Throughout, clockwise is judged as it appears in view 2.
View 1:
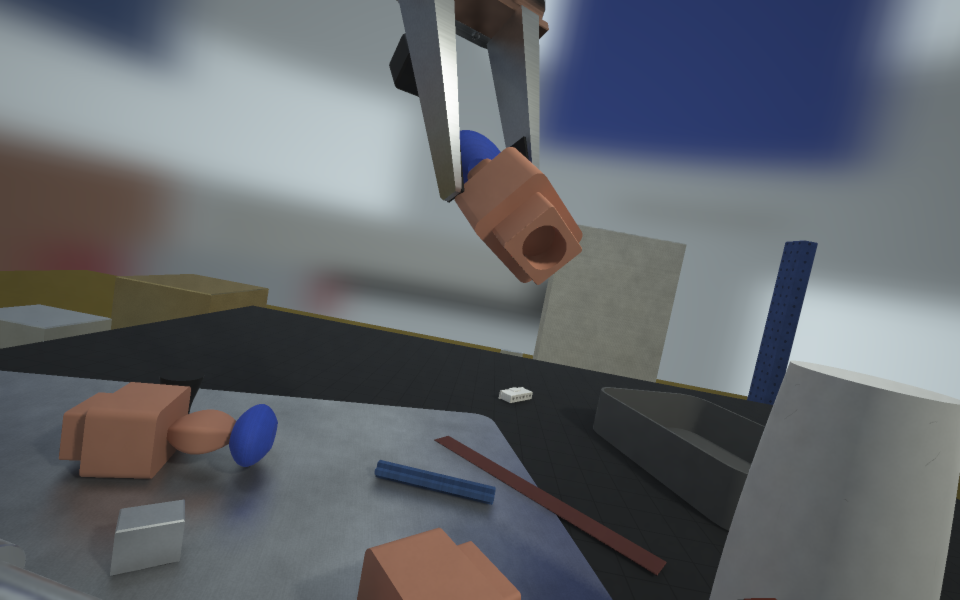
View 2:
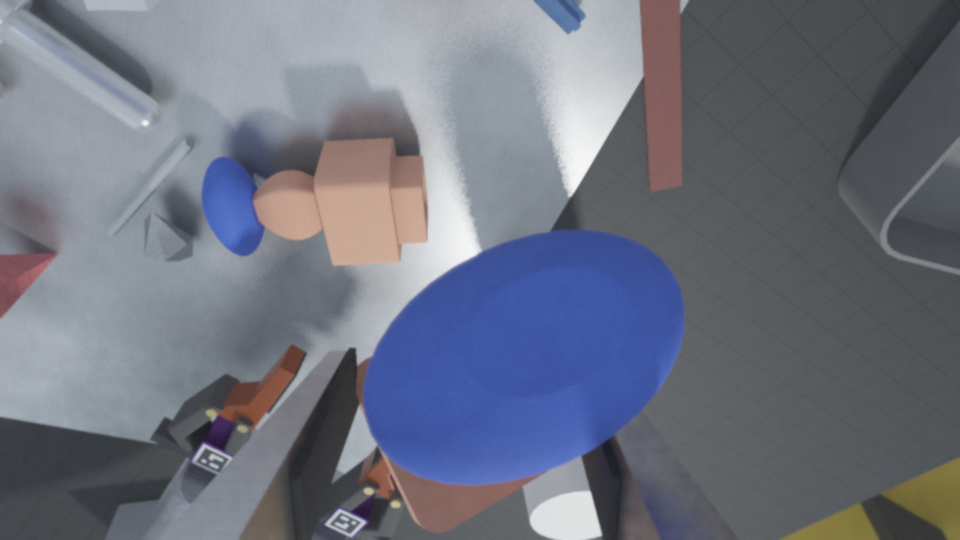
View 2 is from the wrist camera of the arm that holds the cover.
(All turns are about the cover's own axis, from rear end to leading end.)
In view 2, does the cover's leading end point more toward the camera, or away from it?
away
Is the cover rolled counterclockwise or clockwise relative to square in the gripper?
counterclockwise
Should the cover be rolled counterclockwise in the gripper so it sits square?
no
